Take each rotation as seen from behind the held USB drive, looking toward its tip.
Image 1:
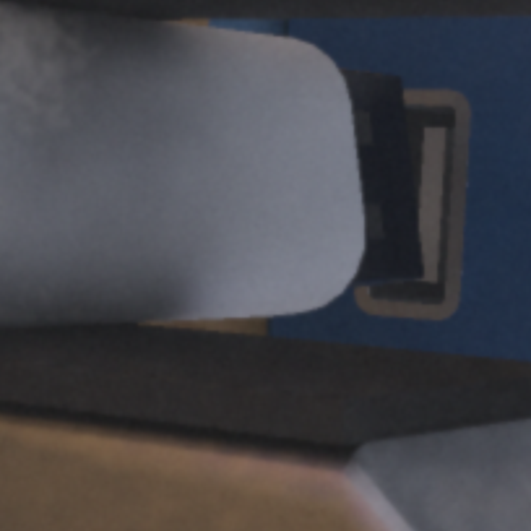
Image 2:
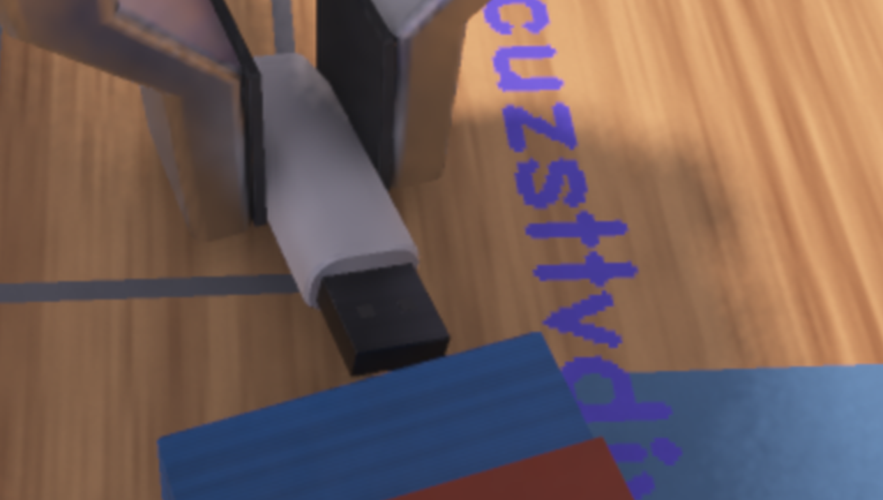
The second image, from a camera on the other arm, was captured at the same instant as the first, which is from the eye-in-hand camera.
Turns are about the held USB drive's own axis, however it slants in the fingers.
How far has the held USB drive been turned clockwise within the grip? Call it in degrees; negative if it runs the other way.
-10
